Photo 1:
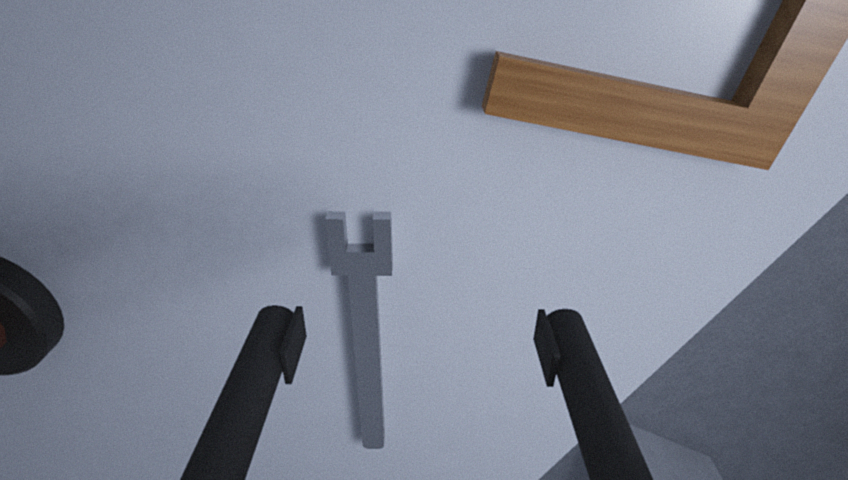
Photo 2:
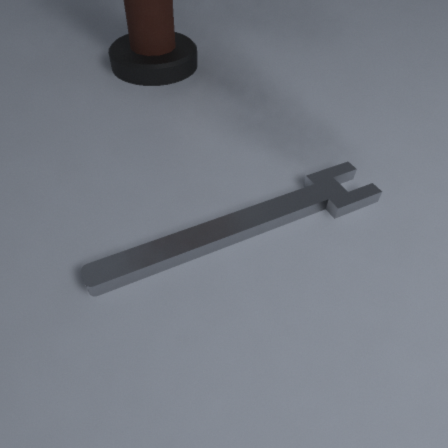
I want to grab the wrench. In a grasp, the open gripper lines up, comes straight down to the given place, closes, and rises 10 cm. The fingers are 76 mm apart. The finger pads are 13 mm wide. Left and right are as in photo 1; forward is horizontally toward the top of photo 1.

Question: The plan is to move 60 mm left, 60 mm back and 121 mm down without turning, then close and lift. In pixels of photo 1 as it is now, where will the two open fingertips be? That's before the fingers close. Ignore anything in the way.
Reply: (261, 268) and (386, 269)

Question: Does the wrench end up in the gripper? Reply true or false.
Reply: false
